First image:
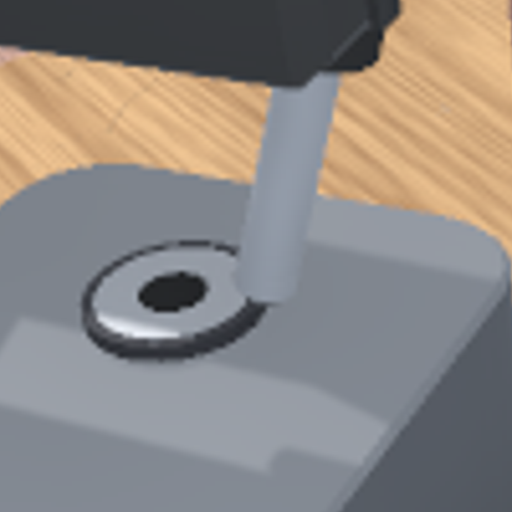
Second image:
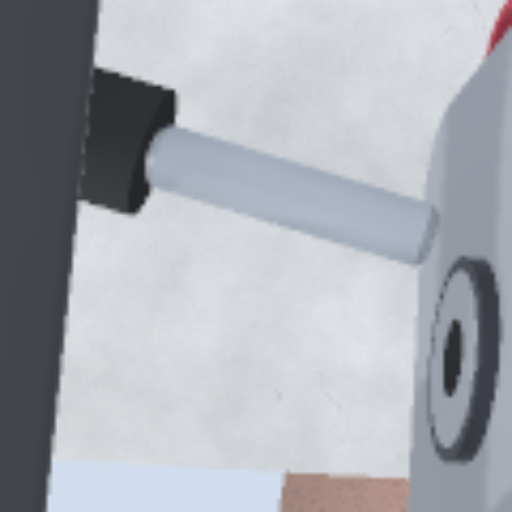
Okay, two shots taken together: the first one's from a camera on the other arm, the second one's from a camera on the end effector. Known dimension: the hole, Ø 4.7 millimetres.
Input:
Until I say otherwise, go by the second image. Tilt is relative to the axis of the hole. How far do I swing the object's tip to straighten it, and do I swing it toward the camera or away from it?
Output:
14°, away from the camera

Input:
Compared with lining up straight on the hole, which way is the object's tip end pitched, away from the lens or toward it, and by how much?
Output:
Toward the lens, 14°

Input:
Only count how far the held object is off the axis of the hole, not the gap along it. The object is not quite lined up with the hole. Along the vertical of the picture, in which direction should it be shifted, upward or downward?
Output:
Downward

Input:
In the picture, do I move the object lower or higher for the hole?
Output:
Move it lower in the picture.

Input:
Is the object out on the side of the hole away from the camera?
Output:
Yes

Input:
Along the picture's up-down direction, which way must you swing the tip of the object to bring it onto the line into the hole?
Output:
Upward

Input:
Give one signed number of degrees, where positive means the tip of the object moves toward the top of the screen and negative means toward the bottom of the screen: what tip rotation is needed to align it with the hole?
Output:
12

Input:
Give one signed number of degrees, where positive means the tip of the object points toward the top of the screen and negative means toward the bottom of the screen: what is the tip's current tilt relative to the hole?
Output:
-12
